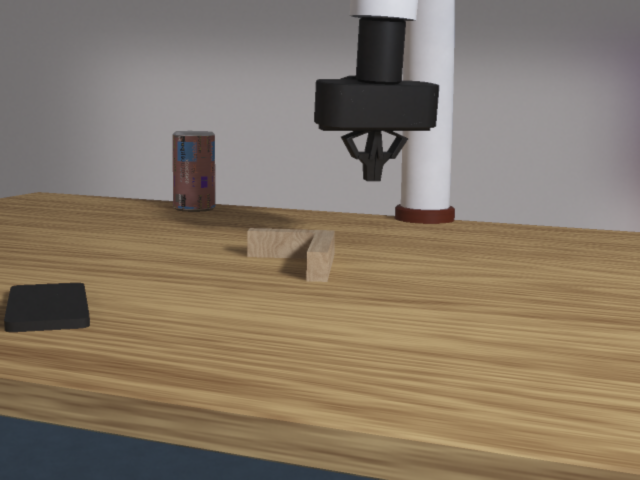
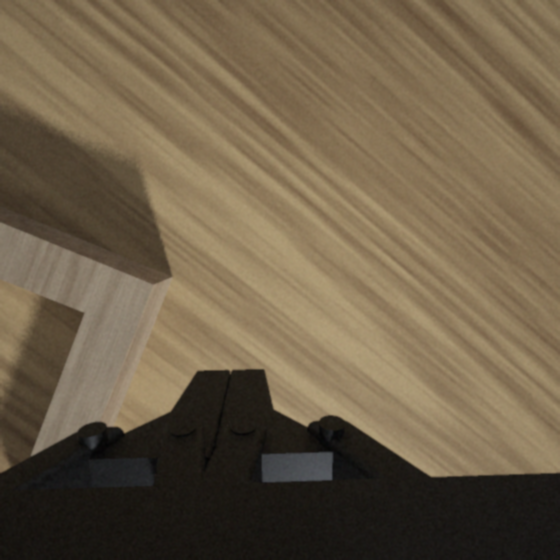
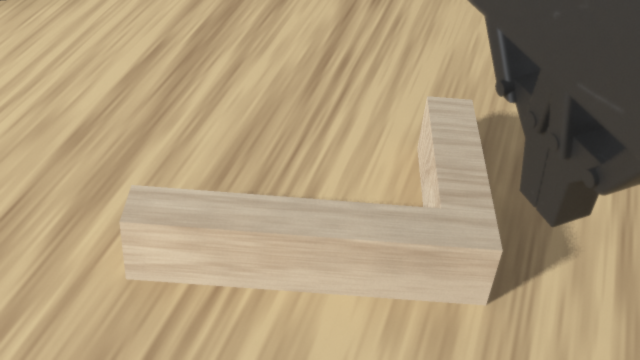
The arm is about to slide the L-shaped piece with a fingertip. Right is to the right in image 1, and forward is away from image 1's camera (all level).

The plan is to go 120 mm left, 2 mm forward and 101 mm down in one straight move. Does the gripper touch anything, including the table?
Yes
